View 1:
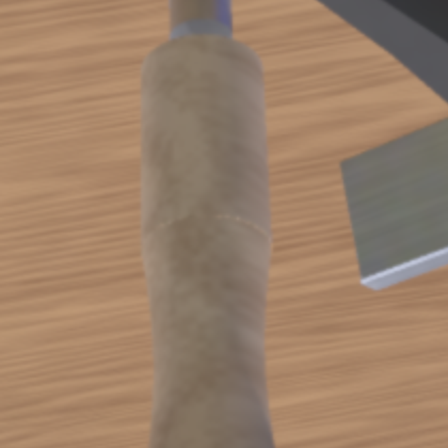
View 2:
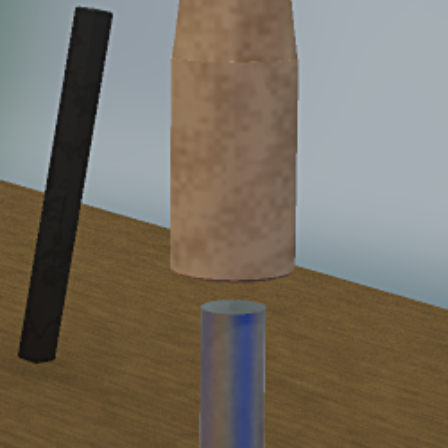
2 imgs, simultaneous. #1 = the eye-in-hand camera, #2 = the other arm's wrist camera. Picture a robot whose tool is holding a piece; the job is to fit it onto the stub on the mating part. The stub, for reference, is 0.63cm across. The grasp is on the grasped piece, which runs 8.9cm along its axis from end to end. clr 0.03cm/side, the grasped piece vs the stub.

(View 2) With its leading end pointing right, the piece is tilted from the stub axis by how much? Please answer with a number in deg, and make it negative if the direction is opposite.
0
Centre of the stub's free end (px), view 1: [201, 38]
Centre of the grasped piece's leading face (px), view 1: [201, 69]
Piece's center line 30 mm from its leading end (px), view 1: [208, 344]
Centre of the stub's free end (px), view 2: [233, 306]
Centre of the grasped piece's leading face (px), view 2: [232, 270]
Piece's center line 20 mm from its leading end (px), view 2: [234, 62]
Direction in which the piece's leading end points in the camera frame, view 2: [-0.01, 0.99, 0.17]
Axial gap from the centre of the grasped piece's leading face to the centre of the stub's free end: 3.7 mm
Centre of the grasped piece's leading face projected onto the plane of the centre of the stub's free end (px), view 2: [232, 307]
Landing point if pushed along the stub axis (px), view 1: [201, 39]
